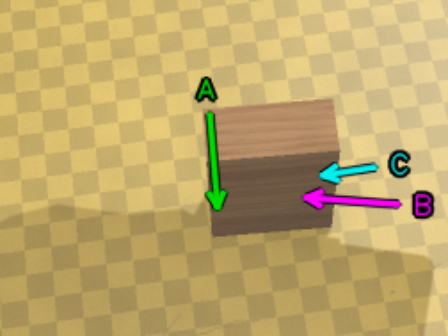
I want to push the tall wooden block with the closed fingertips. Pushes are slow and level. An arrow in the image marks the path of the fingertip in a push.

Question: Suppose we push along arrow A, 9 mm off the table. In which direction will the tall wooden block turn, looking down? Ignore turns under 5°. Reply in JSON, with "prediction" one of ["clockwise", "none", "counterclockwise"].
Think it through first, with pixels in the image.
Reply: The push goes from (209, 114) to (217, 207).
In the image, it goes mostly down.
The center of mass is at (269, 170). Projected to the push's height, it's at (269, 197).
The push's line passes left of the center of mass.
Pushing down, left of the center of mass, turns it counterclockwise.
Answer: {"prediction": "counterclockwise"}
